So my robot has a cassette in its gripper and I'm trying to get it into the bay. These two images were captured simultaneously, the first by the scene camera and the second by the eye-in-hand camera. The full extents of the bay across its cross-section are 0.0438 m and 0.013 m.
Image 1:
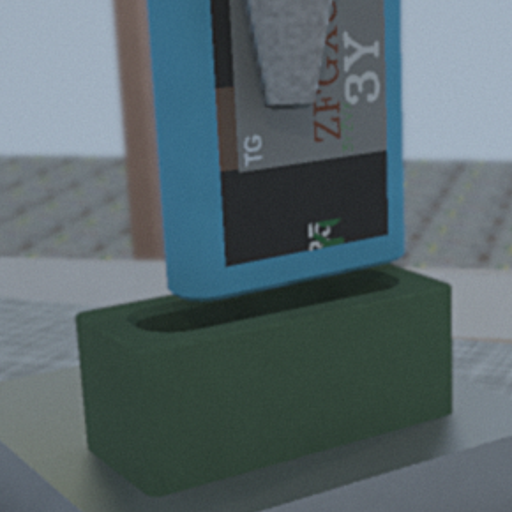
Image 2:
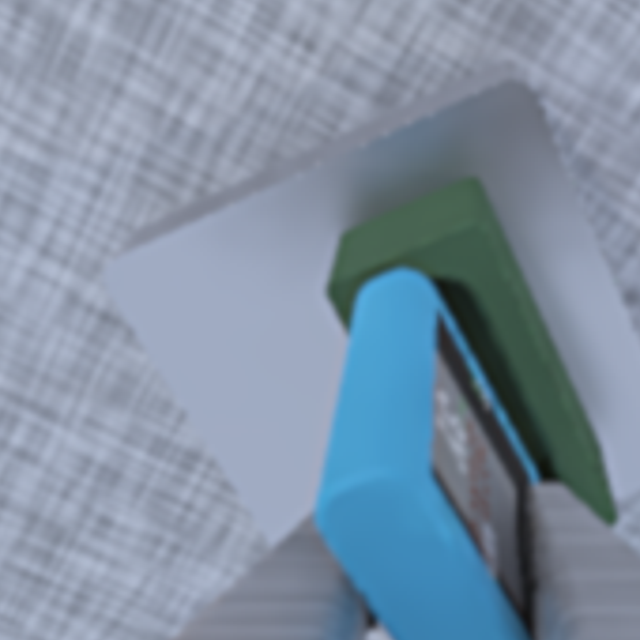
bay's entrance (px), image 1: (268, 298)
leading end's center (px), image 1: (291, 274)
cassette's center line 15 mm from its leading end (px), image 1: (287, 182)
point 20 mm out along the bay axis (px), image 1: (262, 172)
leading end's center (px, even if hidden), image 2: (450, 395)
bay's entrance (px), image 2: (479, 412)
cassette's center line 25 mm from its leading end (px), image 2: (449, 486)
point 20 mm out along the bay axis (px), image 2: (483, 483)
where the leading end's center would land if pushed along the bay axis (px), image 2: (450, 387)
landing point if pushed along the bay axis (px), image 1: (291, 289)

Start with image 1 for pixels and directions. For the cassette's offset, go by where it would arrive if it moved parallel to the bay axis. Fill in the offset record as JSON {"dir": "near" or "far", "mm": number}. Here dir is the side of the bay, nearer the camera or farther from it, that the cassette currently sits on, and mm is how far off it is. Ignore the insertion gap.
{"dir": "far", "mm": 4.8}

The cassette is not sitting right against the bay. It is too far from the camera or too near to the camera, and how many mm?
Too far from the camera, by 4.8 mm.

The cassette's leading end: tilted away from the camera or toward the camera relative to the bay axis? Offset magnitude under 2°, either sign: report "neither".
neither

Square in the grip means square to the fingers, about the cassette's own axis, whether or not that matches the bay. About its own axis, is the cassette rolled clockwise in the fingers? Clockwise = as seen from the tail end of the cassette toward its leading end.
no

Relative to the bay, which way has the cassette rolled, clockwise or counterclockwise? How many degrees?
2° counterclockwise

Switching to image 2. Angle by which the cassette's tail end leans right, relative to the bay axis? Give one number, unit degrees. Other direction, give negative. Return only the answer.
0
